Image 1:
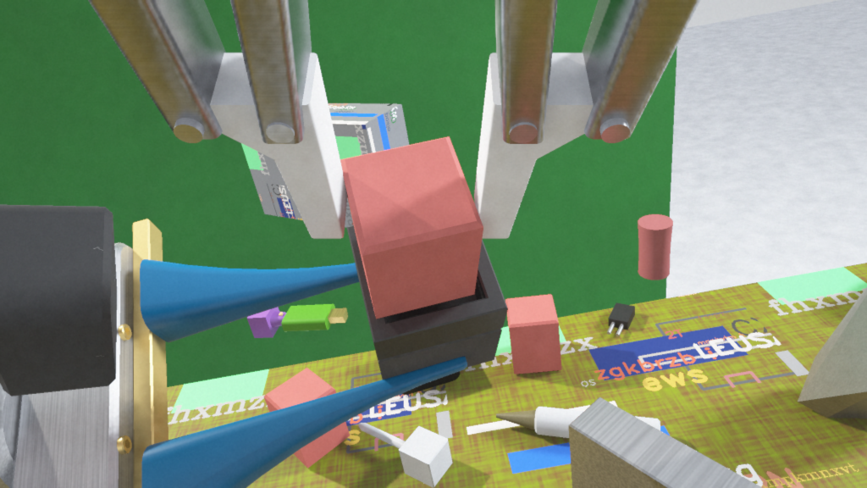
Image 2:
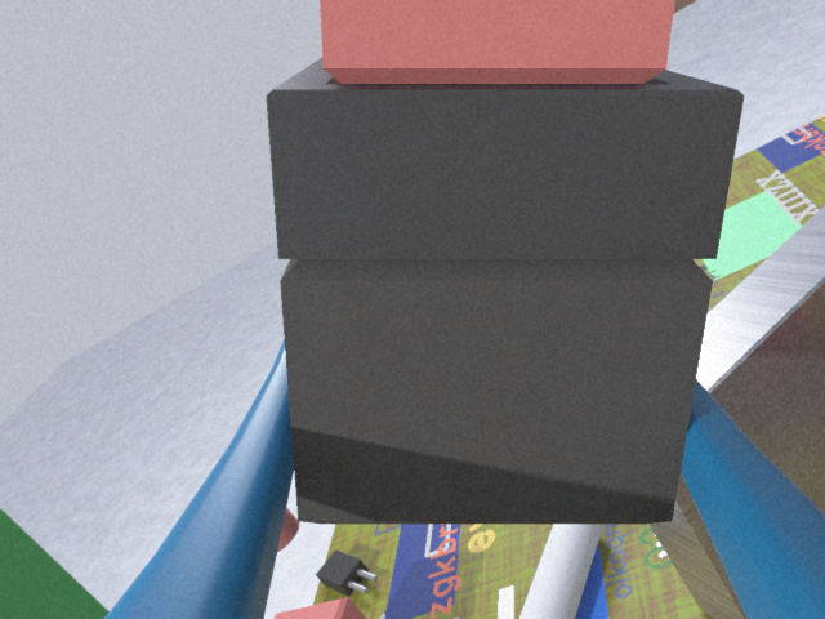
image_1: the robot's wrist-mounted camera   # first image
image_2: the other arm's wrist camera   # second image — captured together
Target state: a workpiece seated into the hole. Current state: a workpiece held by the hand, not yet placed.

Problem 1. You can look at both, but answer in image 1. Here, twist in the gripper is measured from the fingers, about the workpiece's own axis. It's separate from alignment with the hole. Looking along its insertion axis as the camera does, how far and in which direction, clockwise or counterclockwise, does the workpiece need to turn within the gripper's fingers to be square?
It needs to turn 15° clockwise in the fingers.
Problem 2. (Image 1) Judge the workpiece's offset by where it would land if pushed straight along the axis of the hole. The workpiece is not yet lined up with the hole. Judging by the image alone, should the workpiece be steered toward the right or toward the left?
Toward the right
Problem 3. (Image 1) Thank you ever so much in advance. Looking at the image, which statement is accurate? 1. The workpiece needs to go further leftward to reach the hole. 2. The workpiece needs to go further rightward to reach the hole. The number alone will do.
2
